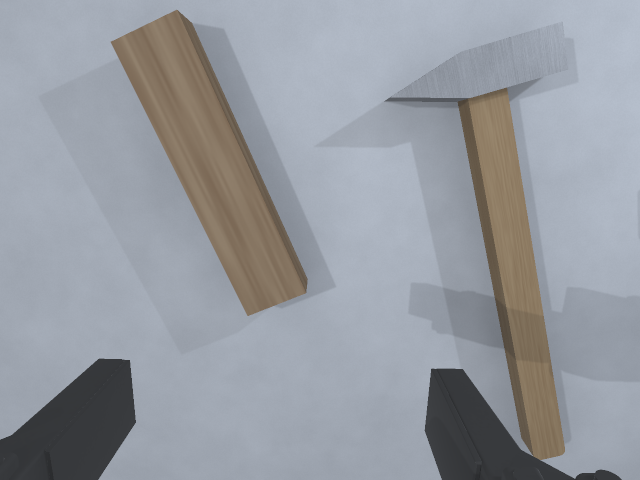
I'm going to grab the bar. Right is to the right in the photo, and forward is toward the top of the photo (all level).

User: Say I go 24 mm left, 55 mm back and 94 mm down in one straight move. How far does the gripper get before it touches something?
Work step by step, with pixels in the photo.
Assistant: Path of the gripper's tip: [280, 395] to [255, 377]
Height above the table: 154 mm to 60 mm
Nothing is in the way.
Answer: All the way
